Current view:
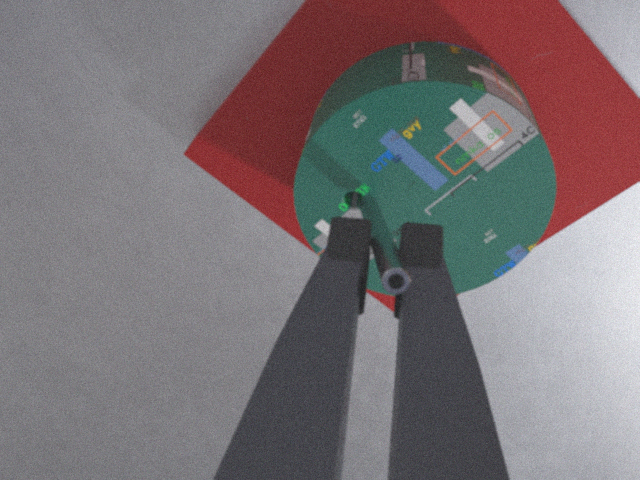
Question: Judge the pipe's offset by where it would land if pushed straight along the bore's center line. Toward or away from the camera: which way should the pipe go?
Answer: Away from the camera
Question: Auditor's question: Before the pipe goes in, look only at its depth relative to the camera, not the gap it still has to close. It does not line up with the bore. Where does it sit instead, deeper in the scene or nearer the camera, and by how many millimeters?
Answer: Nearer the camera, 1.6 mm
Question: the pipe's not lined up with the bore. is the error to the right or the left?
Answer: to the right
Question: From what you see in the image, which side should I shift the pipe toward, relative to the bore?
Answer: The left
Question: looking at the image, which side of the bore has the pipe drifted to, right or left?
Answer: right
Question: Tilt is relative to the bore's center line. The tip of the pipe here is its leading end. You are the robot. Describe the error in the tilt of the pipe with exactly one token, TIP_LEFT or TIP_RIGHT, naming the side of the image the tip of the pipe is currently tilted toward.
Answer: TIP_LEFT
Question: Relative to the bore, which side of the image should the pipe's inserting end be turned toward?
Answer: Right
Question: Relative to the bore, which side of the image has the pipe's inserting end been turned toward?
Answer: Left
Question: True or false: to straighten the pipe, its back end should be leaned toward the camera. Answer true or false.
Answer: false
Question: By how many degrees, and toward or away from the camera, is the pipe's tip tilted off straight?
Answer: 20 degrees, away from the camera.
